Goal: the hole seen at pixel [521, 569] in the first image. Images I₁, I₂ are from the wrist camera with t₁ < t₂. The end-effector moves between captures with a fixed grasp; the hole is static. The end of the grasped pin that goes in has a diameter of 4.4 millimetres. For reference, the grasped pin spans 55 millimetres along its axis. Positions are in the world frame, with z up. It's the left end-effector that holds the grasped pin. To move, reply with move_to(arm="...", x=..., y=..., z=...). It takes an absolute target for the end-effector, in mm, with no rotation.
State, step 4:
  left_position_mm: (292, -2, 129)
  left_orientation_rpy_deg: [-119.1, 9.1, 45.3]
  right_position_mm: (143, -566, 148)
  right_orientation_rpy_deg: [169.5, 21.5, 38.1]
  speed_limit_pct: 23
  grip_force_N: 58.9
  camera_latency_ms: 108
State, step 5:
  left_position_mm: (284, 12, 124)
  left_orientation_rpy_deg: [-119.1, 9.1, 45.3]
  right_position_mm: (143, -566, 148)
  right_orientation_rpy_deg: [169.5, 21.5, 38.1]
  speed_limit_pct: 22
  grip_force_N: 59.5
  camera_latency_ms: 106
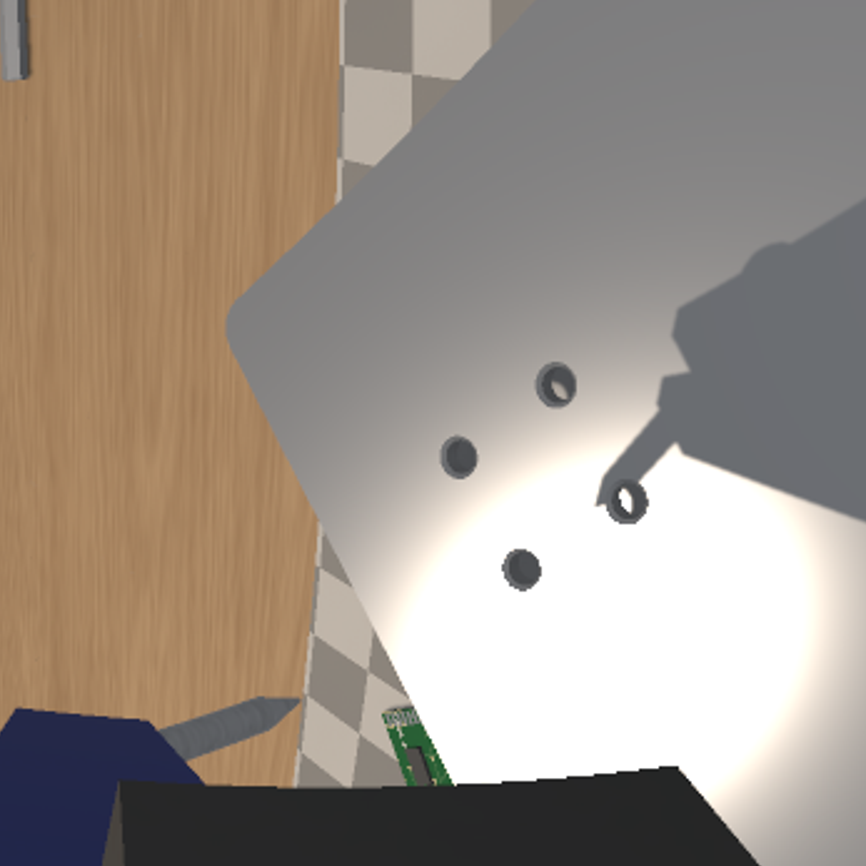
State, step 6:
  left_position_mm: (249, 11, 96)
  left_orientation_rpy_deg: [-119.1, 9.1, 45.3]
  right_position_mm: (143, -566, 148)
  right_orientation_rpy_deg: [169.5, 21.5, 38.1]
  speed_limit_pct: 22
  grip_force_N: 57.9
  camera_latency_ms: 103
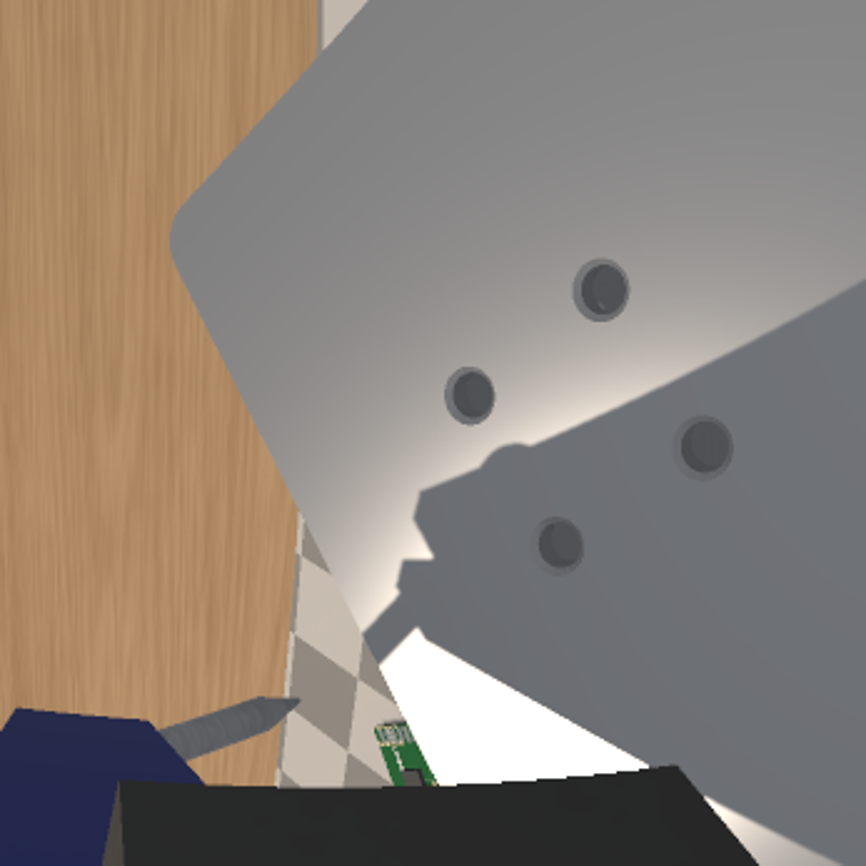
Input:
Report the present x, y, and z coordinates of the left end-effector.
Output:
(249, 11, 96)

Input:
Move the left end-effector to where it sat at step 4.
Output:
move_to(arm="left", x=292, y=-2, z=129)
